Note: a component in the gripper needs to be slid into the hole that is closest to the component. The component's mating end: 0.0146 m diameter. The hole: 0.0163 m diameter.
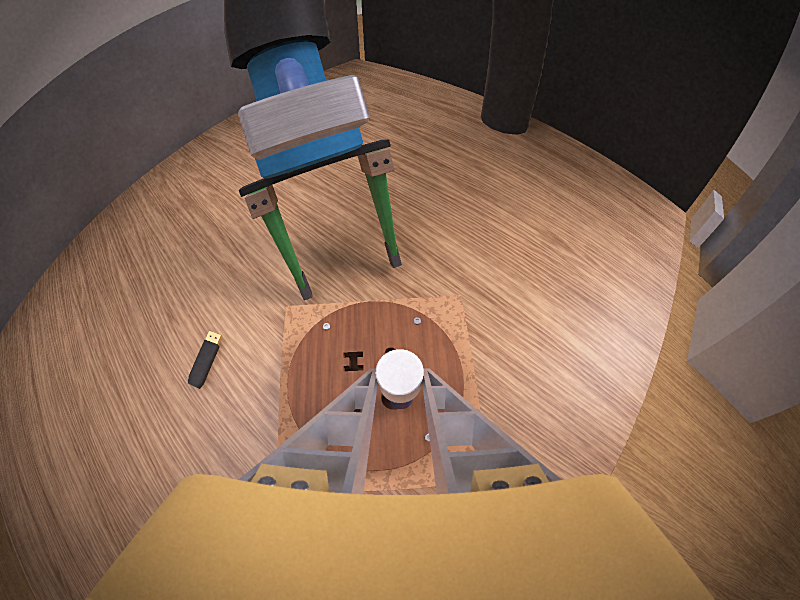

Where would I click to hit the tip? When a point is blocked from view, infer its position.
(401, 398)

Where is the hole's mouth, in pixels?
(393, 397)

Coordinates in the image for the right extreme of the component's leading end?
(410, 398)

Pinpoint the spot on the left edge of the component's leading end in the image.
(392, 398)

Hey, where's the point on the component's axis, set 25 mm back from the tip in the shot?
(400, 389)

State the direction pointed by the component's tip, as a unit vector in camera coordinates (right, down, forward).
[0.02, 0.47, 0.88]

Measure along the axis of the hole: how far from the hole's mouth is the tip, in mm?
Unclear when looking along the axis: roughly 0 to 8 mm. A side view would help.

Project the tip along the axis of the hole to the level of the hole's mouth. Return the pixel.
(401, 399)

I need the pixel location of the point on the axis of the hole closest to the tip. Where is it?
(393, 396)

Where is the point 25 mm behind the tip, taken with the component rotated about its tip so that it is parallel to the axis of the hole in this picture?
(401, 388)

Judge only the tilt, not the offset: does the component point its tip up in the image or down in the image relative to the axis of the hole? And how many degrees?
1° up

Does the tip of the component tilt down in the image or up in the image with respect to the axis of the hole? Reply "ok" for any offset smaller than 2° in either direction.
ok

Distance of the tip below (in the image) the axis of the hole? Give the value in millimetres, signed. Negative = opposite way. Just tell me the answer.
1

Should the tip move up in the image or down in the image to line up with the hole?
up
